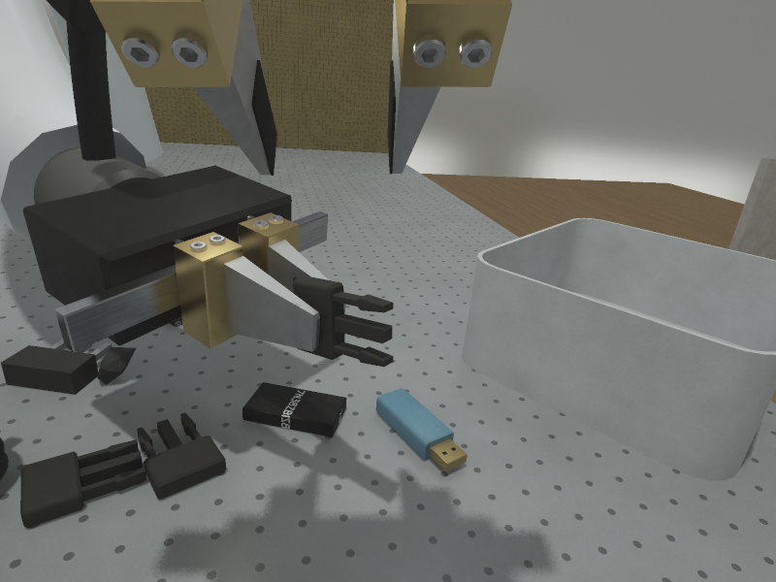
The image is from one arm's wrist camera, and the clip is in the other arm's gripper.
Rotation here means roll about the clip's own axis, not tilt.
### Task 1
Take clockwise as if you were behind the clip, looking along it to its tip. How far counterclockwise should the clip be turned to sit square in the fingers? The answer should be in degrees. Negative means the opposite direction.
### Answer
-9
